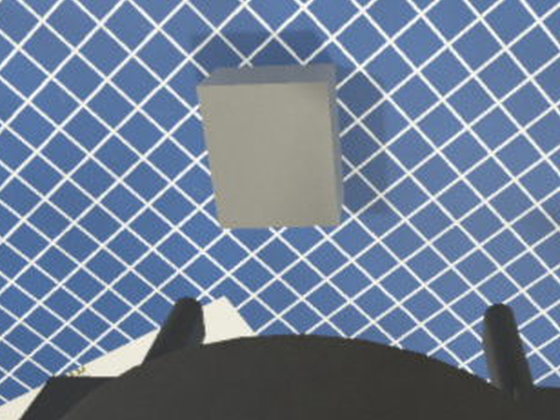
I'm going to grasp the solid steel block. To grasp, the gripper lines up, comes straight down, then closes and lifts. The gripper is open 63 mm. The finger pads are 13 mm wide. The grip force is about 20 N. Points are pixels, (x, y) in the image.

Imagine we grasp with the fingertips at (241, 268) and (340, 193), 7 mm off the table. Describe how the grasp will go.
A finger hits the solid steel block on the way in.
